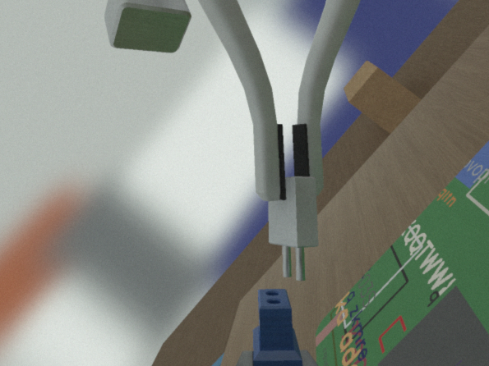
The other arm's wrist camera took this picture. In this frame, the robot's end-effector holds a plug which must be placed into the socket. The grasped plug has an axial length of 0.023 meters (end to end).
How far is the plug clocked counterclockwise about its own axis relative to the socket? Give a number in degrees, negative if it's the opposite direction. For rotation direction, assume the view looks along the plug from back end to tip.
32
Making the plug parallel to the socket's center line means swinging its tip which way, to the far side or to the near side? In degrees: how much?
6 degrees to the far side
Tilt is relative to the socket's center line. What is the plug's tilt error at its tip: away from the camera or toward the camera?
The tip is off by 6° toward the camera.
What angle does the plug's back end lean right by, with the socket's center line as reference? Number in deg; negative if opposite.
1
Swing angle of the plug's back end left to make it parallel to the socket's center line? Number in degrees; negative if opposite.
1
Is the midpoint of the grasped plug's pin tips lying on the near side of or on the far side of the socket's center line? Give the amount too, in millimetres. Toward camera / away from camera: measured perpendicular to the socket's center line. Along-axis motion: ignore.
5.2 mm to the far side
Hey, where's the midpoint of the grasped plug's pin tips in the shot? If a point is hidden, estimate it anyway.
(293, 278)
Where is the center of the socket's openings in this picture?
(273, 296)
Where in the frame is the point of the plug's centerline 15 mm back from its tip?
(291, 211)
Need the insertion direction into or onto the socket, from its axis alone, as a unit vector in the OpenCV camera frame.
[0.03, 0.99, -0.14]
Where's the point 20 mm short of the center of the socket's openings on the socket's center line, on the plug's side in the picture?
(269, 203)
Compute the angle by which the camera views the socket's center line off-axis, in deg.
72
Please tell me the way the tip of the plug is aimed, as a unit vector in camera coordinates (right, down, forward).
[0.00, 0.97, -0.25]
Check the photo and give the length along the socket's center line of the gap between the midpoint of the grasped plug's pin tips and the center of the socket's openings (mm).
2.4
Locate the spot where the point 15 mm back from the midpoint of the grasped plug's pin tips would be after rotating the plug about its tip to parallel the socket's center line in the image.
(290, 211)
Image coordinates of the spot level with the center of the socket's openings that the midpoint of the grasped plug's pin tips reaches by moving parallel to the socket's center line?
(294, 289)
